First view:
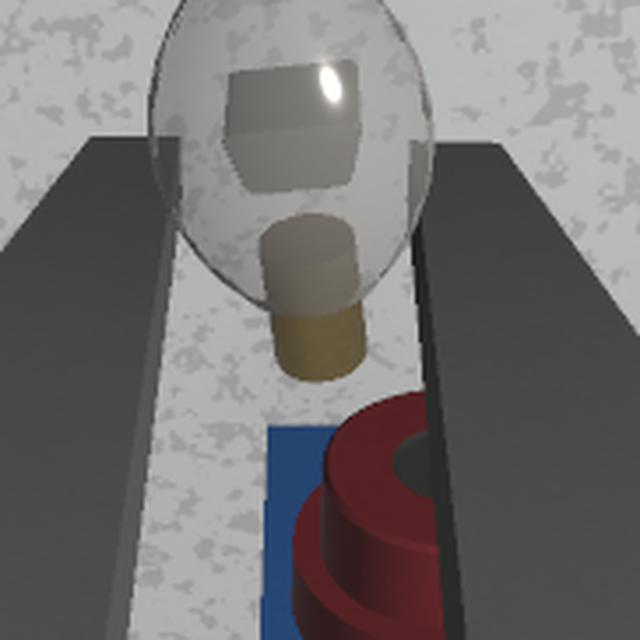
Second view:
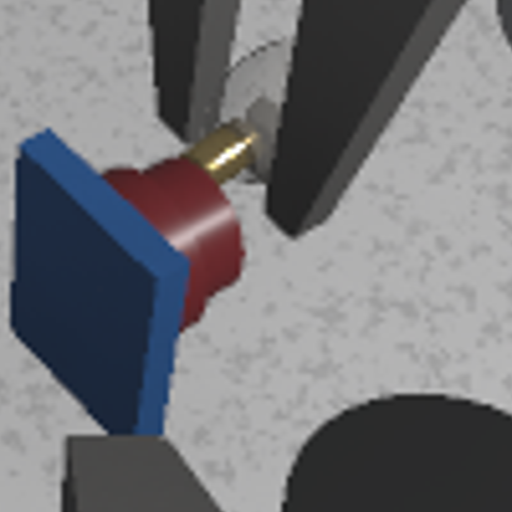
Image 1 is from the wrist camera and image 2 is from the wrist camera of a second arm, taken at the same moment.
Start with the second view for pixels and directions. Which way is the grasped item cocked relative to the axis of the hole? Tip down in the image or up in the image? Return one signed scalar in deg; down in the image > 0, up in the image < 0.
6

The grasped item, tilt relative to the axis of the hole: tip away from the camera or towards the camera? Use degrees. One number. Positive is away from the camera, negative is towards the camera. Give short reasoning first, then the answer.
Tip at (193, 175)
10 mm back along its center line: (245, 138)
If it were straight, that would be at (252, 144)
The difference has a component of 3.2 px away from the camera
At about 4.24 px/mm, that's 3.2 / 4.24 = 0.8 mm
Its tail end leans asin(0.8 / 10) = 5° that way, so its tip points towards the camera
=> -5

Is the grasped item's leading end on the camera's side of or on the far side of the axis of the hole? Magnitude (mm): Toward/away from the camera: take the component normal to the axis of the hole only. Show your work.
The second view: tip at (193, 175), hole at (198, 221)
The first view: tip at (322, 355), hole at (448, 463)
Let g be the gap along the axis, d the offset away from the second view's camera, and s the offset downward in the second view
s ≈ -5.6 mm
In the second view it looks 2.2 mm out along the axis: 0.86 g - 0.5 d - 0.01 s = 2.2
In the first view it looks 6.8 mm out along the axis: 0.75 g + 0.48 d + 0.44 s = 6.8
Solving: g = 7.2 mm, d = 8.1 mm
=> 8.1 mm to the far side
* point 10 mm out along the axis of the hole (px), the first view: (459, 352)
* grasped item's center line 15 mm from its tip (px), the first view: (296, 172)
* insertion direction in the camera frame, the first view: [-0.01, 0.88, 0.48]
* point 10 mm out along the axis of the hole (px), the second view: (260, 188)
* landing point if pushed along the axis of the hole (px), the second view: (150, 197)
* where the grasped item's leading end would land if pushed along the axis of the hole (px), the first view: (319, 432)
